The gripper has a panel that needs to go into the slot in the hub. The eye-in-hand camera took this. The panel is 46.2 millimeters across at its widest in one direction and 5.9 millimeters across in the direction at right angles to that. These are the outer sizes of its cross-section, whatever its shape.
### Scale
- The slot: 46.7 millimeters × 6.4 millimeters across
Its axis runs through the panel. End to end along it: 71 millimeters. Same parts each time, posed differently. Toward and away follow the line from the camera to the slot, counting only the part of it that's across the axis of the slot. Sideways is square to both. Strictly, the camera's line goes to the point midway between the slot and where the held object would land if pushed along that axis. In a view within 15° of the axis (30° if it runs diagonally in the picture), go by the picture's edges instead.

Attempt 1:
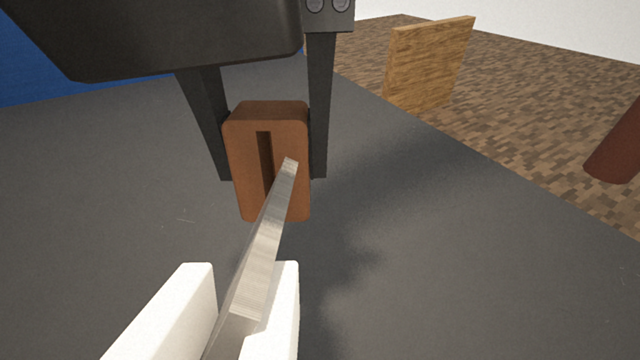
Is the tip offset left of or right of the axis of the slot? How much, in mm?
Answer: 4 mm right
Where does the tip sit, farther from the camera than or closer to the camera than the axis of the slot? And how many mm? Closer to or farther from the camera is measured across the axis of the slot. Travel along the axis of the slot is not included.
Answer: 5 mm farther
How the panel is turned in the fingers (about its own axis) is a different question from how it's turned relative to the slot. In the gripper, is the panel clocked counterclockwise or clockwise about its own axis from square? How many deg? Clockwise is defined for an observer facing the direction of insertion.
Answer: 26 deg clockwise
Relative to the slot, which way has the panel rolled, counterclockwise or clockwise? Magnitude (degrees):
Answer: 26 deg clockwise
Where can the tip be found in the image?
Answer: (272, 201)
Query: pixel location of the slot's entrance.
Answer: (269, 176)

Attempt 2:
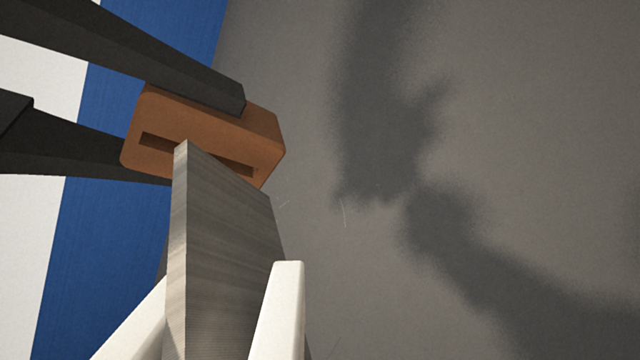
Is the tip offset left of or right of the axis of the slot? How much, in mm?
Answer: 9 mm right
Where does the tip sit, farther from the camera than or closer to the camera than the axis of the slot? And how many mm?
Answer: 1 mm farther
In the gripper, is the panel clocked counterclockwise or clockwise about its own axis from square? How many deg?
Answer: 29 deg counterclockwise
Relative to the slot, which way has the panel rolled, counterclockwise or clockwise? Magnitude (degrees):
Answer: 24 deg clockwise
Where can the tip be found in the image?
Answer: (229, 176)
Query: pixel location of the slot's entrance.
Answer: (205, 157)

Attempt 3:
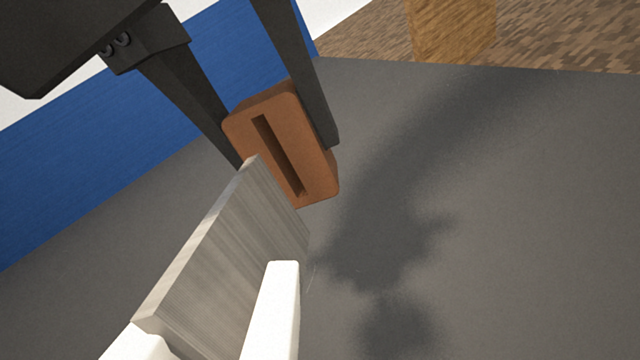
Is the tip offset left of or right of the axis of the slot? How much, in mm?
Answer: 4 mm right
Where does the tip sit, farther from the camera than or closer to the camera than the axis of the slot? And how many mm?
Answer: 11 mm farther
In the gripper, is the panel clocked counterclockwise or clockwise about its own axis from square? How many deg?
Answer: 26 deg counterclockwise
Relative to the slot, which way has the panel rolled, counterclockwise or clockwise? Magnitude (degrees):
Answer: 3 deg counterclockwise
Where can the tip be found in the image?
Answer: (281, 198)
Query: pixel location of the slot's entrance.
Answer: (282, 160)

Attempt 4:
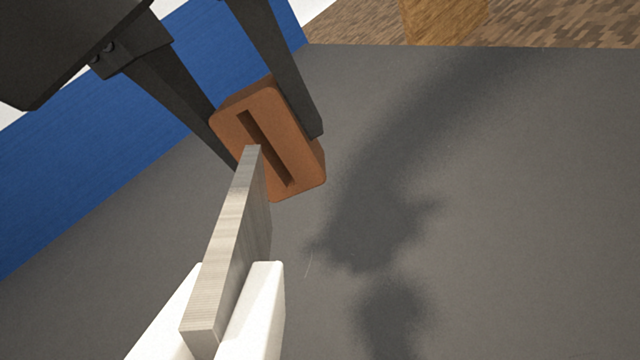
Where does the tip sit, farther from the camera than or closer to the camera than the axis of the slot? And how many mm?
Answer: 7 mm farther
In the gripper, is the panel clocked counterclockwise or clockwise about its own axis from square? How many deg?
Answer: 0 deg
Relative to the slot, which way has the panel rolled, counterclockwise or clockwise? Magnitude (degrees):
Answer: 26 deg clockwise
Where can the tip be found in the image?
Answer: (260, 191)
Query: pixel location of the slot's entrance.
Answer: (269, 152)

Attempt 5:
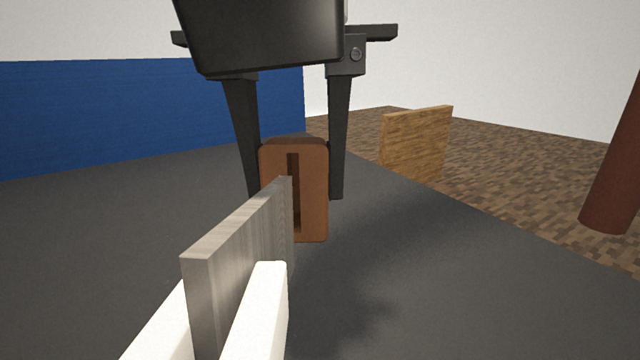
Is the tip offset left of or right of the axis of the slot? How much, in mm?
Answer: 0 mm
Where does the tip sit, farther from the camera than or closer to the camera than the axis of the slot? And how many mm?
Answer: 6 mm farther
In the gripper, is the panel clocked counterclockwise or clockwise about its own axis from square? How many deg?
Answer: 0 deg
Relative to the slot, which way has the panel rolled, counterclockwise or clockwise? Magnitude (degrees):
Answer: 0 deg
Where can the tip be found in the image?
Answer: (287, 223)
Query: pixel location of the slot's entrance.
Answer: (294, 194)

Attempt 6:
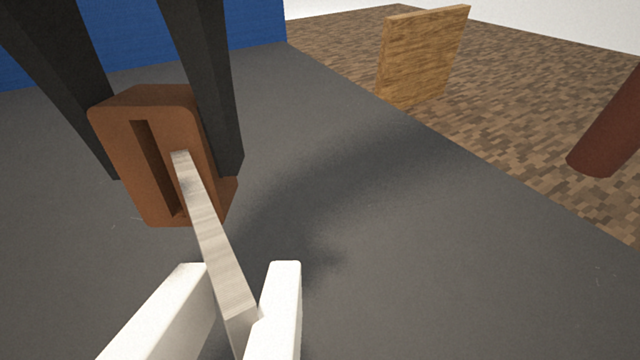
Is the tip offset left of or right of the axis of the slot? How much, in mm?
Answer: 15 mm right
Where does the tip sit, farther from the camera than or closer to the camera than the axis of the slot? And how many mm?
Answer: 2 mm farther
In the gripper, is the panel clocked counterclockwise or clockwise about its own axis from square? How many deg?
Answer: 3 deg clockwise
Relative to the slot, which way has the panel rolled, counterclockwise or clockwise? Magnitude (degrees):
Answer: 3 deg clockwise
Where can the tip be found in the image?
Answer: (192, 199)
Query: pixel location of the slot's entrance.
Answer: (161, 175)

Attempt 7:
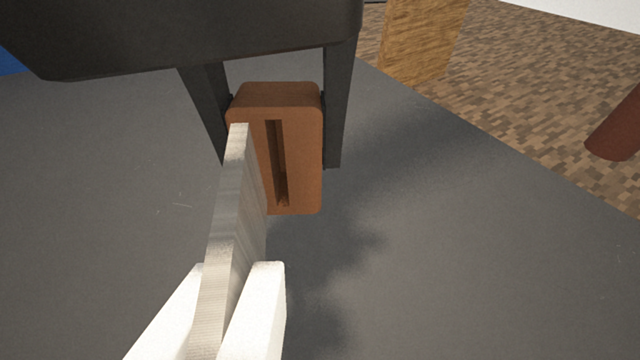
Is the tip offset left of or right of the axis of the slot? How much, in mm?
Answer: 11 mm left
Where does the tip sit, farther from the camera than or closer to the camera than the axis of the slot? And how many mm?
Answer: 1 mm closer
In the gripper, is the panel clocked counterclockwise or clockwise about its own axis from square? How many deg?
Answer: 1 deg clockwise
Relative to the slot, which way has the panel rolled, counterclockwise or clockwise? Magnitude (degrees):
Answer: 0 deg
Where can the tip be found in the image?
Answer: (252, 168)
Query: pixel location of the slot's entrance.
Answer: (278, 168)

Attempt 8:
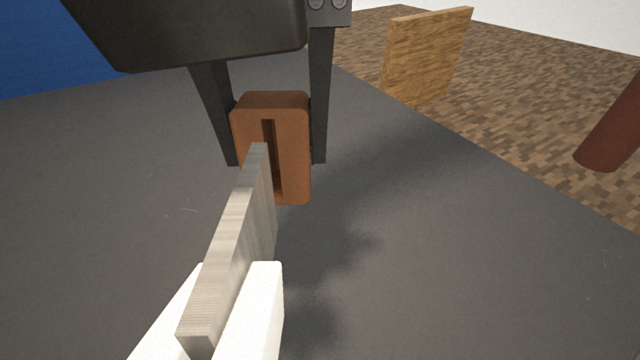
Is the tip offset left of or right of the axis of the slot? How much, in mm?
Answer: 0 mm
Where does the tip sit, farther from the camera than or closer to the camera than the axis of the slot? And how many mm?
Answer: 0 mm
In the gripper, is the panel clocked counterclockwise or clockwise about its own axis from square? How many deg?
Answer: 0 deg
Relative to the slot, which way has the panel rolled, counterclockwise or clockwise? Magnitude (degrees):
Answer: 0 deg
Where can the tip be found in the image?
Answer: (266, 189)
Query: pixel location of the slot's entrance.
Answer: (272, 161)
